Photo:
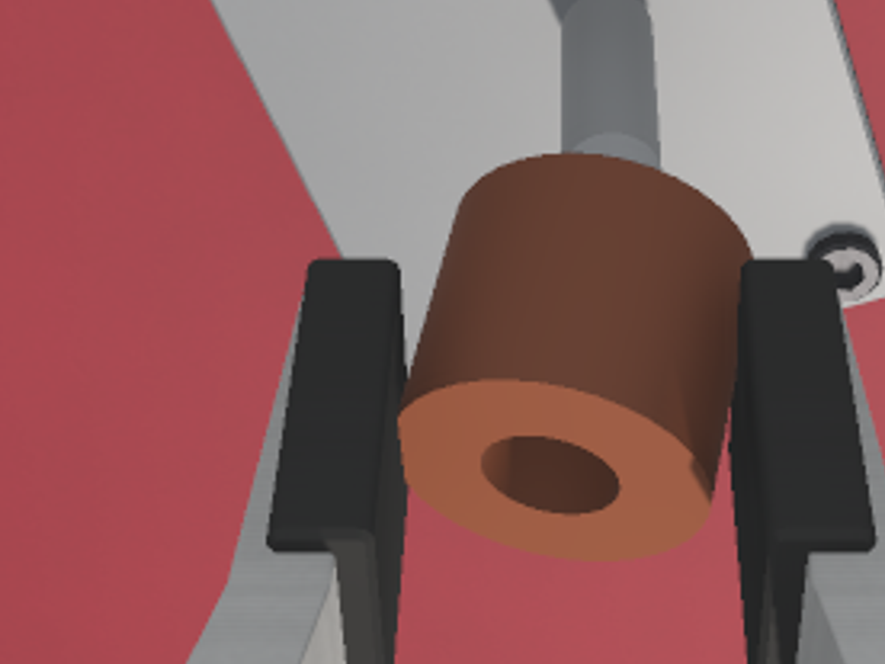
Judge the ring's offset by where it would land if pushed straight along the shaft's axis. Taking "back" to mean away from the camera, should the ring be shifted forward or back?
forward

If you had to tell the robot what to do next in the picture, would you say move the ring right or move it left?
I'd say move it right.

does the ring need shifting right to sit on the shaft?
yes

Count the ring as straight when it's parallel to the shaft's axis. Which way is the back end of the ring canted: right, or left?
It's canted left.

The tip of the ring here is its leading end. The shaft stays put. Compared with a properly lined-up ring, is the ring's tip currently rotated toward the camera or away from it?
The tip is rotated 15.5° toward the camera.

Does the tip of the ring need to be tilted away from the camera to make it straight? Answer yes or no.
yes

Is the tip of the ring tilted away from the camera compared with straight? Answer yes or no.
no
